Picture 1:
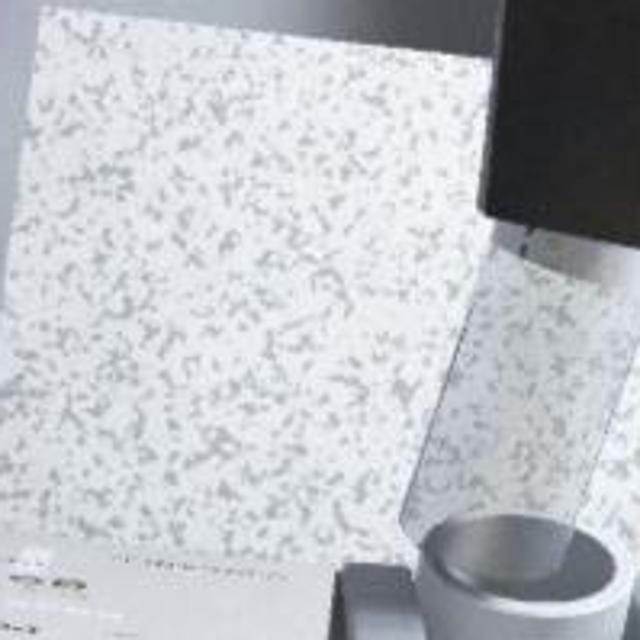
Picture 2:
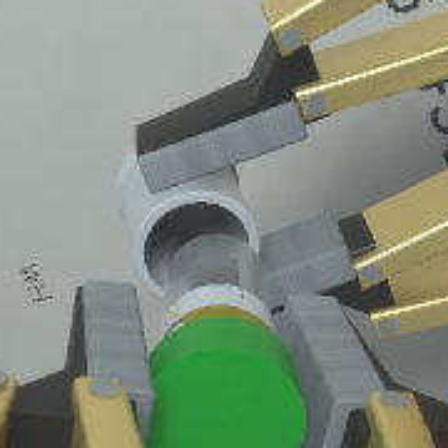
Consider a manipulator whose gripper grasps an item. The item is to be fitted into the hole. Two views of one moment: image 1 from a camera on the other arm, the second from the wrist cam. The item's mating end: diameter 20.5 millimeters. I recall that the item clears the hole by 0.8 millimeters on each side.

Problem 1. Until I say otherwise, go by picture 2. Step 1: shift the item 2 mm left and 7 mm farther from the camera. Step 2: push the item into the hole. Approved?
Not yet. That move goes the wrong way. Tilt the item's back end 5° right and 11° farther from the camera, pivoting on its tip. Shift the item 2 mm left and 7 mm closer to the camera. Then slide it straight in.
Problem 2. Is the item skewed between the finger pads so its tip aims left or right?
Right
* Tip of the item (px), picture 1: (476, 546)
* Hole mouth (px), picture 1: (528, 557)
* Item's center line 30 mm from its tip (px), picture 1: (556, 318)
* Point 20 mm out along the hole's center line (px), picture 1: (553, 411)
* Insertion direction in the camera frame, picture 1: [-0.09, 0.99, 0.14]
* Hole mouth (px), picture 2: (196, 250)
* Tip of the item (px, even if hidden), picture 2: (215, 279)
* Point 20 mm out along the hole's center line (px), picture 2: (210, 292)
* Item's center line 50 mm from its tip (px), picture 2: (218, 364)
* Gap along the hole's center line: 2 mm
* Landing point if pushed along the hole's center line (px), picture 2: (213, 275)
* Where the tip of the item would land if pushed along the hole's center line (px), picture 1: (474, 560)
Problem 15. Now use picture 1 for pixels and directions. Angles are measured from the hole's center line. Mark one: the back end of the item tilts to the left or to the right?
right
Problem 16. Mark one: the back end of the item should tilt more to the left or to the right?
left
